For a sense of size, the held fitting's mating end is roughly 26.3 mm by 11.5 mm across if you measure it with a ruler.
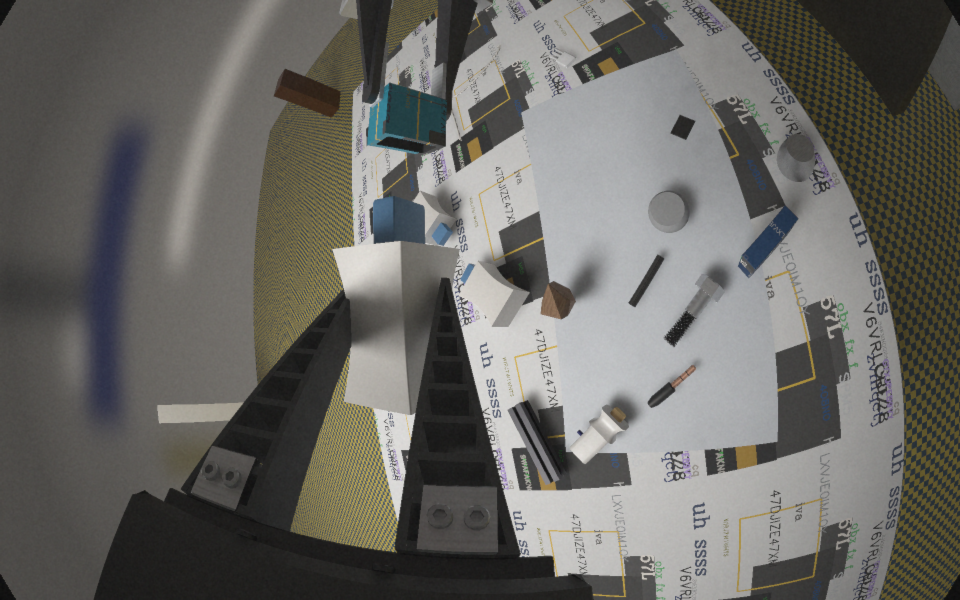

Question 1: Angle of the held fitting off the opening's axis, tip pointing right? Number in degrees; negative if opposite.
-1
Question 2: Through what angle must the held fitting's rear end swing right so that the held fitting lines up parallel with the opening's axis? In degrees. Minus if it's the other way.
-1
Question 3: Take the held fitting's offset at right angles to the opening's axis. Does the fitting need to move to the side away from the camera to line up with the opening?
Yes
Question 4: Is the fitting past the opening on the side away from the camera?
No
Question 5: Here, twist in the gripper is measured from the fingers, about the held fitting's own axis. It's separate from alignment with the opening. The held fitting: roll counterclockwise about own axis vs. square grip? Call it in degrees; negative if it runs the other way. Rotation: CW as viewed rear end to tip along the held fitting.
21
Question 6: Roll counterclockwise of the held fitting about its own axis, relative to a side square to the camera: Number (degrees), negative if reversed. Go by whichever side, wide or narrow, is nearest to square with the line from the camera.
34
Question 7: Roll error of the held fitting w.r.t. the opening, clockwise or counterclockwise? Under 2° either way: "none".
clockwise
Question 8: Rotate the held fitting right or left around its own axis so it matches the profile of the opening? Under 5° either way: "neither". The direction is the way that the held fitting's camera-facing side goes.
left
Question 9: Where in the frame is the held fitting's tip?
(400, 202)
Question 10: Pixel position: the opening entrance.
(406, 145)
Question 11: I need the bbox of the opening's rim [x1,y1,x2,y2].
[375, 136, 437, 153]
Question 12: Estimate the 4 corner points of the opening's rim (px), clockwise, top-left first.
(375, 144), (387, 136), (437, 146), (422, 153)
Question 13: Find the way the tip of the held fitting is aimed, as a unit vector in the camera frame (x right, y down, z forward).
[-0.03, -1.00, -0.07]
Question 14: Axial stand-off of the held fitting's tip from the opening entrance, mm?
30.1 mm
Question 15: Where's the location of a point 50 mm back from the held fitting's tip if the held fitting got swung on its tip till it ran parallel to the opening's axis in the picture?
(400, 312)
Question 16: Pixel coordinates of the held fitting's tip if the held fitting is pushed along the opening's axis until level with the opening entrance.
(402, 140)
